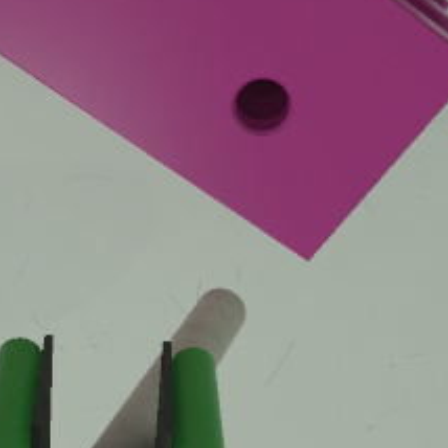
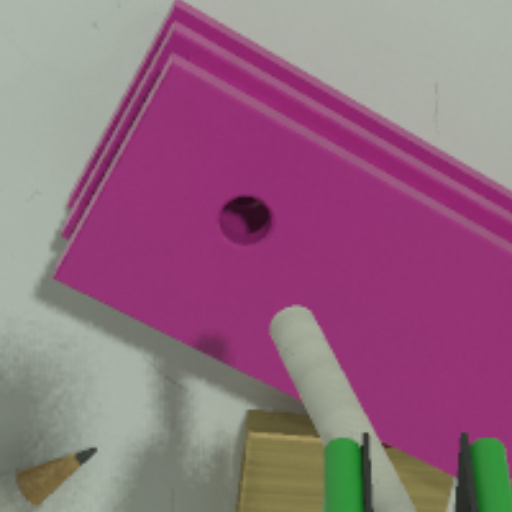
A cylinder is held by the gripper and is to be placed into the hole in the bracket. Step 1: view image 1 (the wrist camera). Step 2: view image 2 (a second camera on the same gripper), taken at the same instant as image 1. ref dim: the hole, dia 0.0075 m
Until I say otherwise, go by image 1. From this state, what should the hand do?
Swing the cylinder's back end 13 degrees to the right and 10 degrees further from the camera, pivoting on its tip. Shift the cylinder 5.5 mm to the right and 5.8 mm nearer to the camera. Then slide it straight in.
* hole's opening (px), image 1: (262, 106)
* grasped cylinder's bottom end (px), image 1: (221, 311)
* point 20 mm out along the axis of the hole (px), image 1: (266, 166)
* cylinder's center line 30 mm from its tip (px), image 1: (142, 430)
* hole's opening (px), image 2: (245, 222)
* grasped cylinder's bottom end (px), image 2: (292, 325)
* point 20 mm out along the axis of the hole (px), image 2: (248, 283)
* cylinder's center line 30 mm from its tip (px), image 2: (374, 488)
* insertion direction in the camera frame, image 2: [-0.05, -0.56, 0.83]
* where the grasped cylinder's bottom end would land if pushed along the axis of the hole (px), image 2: (277, 179)
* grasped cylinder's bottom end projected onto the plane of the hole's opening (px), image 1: (223, 147)
